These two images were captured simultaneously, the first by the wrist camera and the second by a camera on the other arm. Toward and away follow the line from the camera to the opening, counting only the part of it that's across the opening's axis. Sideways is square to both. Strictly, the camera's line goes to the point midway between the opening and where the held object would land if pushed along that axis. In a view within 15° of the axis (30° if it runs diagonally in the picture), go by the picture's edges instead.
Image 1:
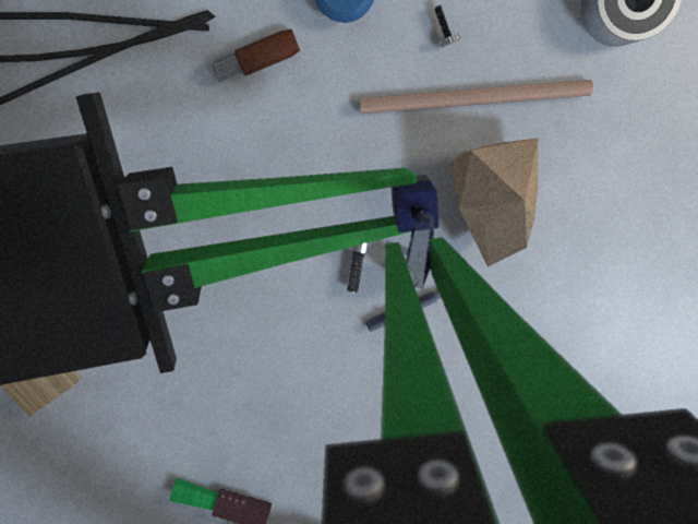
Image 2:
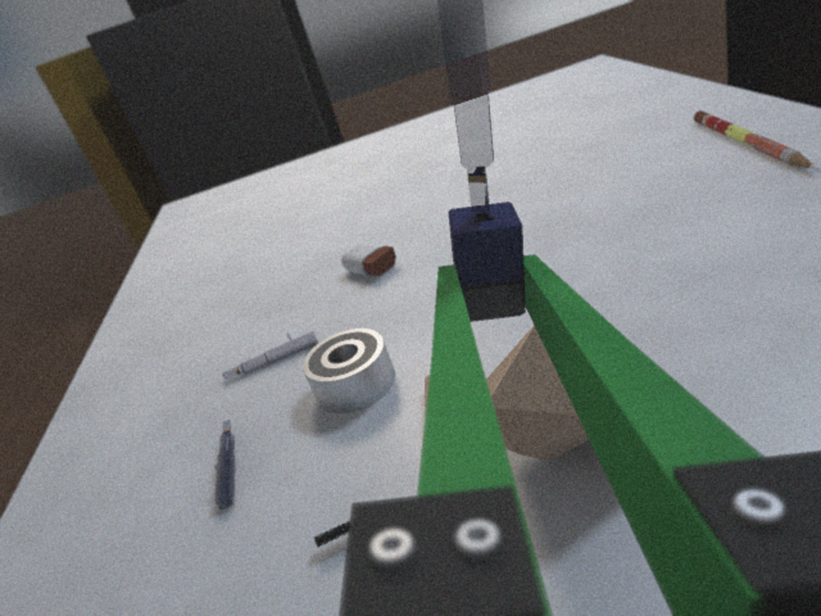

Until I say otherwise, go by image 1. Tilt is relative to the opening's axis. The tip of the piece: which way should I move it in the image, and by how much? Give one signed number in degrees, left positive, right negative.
9°
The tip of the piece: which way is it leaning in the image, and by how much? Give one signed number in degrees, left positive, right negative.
-9°
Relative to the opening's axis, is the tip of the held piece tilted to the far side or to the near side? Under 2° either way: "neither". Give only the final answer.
far side
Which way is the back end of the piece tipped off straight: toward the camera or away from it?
The back end is tipped toward the camera.
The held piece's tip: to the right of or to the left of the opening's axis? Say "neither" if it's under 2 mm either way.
right
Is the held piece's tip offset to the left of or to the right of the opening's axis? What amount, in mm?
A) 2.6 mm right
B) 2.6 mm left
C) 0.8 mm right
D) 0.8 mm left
A
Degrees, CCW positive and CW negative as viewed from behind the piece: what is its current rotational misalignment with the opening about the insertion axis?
-23°
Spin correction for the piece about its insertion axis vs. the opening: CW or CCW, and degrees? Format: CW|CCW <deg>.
CCW 23
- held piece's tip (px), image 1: [425, 212]
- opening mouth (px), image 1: [417, 211]
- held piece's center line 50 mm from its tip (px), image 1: [418, 259]
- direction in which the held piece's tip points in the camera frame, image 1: [0.17, -0.36, 0.92]
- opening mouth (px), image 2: [483, 216]
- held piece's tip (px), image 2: [482, 207]
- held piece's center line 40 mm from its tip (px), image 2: [463, 32]
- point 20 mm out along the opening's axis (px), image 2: [477, 130]
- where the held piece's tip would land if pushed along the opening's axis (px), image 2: [482, 212]
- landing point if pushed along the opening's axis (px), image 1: [425, 211]
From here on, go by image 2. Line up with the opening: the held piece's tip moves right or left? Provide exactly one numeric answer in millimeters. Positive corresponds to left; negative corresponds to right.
-0.1
